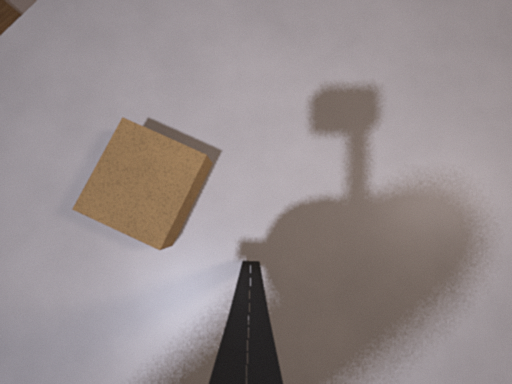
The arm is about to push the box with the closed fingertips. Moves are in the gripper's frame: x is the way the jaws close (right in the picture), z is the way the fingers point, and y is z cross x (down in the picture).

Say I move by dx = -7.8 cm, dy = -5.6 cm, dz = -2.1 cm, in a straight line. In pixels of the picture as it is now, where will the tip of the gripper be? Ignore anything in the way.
(121, 188)

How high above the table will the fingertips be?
4.3 cm

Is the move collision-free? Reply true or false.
true

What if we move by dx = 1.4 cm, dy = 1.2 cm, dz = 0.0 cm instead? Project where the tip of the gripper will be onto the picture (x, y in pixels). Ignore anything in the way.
(269, 279)

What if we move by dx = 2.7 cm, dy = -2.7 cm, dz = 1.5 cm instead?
(287, 223)

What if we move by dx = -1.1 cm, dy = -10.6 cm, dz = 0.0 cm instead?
(240, 110)
